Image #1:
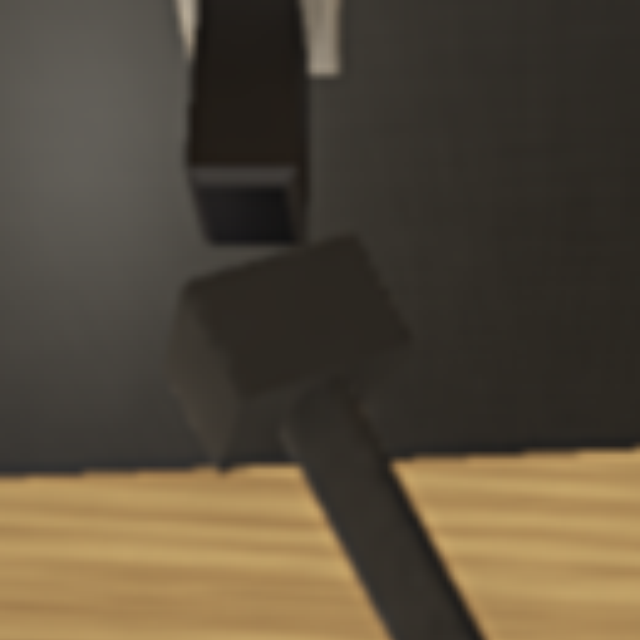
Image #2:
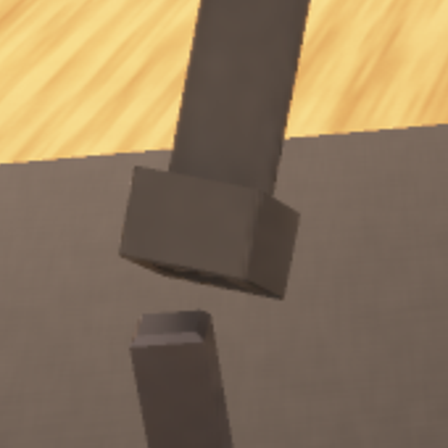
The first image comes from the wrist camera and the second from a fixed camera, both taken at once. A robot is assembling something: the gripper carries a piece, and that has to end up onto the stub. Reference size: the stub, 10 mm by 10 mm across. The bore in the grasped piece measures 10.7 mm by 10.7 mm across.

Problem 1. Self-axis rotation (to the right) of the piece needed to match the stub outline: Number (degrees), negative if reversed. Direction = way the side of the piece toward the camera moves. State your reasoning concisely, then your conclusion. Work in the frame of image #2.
Across its leading end, its midline runs from (139, 265) to (266, 291)
Matched to the stub, that would run from (135, 263) to (269, 293)
So it's rolled about 15° to the left
Final answer: 15
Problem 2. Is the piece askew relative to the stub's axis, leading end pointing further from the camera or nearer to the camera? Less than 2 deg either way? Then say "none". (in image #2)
Nearer
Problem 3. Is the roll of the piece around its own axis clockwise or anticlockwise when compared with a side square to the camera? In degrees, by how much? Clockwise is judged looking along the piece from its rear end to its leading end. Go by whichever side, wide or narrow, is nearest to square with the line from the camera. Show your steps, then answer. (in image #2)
Across its leading end, its midline runs from (139, 265) to (266, 291)
Square to the camera, that would run from (134, 262) to (269, 294)
So it's rolled about 21° clockwise
Final answer: 21 deg clockwise
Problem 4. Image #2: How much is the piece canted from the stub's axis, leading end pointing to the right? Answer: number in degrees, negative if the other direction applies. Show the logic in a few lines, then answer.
Leading end at (202, 278)
30 mm back along its center line: (245, 53)
If it were straight, that would be at (164, 52)
The difference has a component of 81.6 px to the right
At about 7.8 px/mm, that's 81.6 / 7.8 = 10.5 mm
Its rear end leans asin(10.5 / 30) = 20° that way, so its leading end points to the left
Final answer: -20
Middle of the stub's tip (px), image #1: (248, 216)
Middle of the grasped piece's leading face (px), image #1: (257, 303)
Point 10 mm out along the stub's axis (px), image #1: (245, 301)
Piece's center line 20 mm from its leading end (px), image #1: (354, 486)
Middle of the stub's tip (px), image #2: (169, 322)
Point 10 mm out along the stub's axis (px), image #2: (156, 251)
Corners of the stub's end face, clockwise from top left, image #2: (143, 314), (201, 309), (195, 331), (136, 335)
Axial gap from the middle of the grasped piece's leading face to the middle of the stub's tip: 5.7 mm
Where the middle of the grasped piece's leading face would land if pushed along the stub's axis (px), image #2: (209, 319)
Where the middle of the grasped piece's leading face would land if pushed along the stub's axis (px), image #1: (258, 255)
